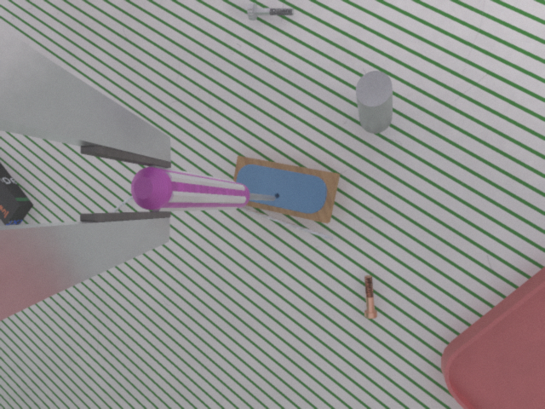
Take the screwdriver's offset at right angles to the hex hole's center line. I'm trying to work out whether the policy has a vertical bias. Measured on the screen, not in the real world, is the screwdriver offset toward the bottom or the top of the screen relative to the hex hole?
Bottom

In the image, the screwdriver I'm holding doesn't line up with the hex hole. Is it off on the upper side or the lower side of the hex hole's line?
lower

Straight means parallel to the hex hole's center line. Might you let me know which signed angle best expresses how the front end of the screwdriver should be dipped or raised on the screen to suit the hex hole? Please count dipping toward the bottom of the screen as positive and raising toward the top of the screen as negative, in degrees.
-2°

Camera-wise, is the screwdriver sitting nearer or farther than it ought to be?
nearer

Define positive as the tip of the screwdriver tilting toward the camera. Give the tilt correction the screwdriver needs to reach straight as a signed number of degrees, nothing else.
3

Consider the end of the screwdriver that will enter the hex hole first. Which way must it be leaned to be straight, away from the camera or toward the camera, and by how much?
Toward the camera, 3°
